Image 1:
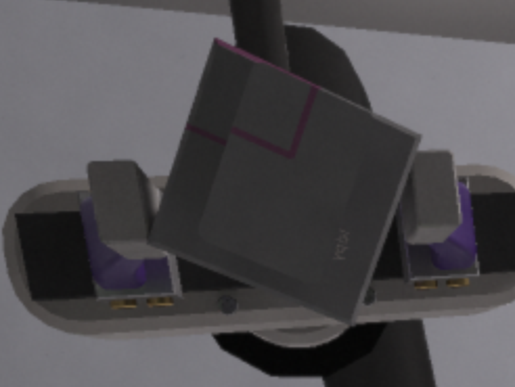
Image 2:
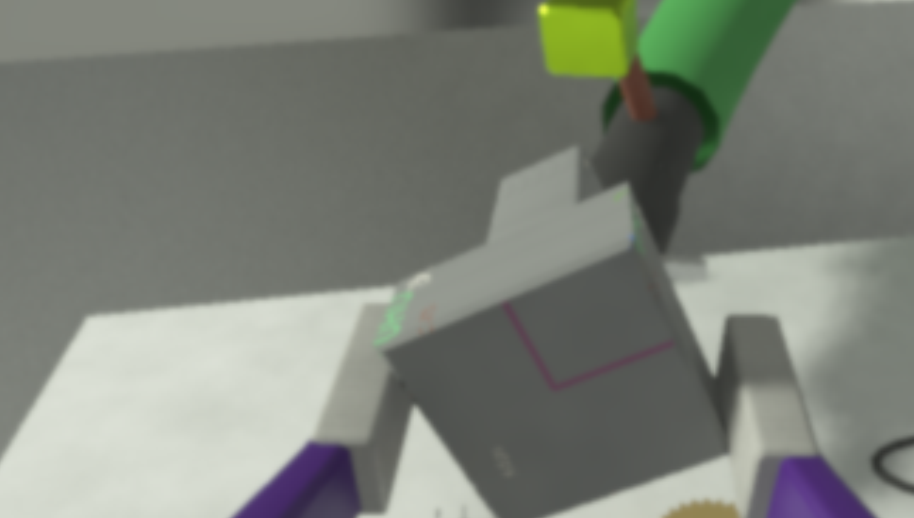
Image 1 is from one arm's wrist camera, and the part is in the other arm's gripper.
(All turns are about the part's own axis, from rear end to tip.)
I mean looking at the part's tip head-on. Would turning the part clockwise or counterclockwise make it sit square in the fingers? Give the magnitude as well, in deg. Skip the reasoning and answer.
27° counterclockwise
